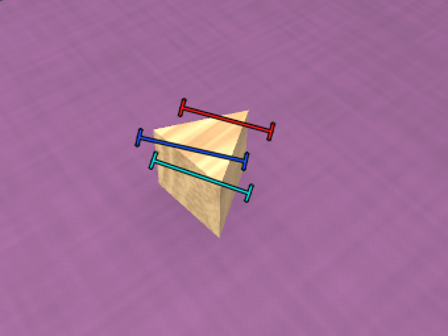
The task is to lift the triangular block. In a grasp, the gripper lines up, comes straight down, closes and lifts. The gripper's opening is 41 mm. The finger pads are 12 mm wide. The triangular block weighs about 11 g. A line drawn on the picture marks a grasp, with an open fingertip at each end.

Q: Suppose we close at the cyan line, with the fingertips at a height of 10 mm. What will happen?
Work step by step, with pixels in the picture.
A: Open fingertips: [153, 160] and [248, 193]
Way in: clear.
The fingers overlap it by 23 mm from their tips.
Width at the pads: 30 mm
Once gripped, the pads press on it head-on.
Weight: about 11 g
Center of mass: [207, 168], 5 mm horizontally from the middle of where it's gripped
The pads can hold that.
Answer: It's held firmly, and lifts cleanly.
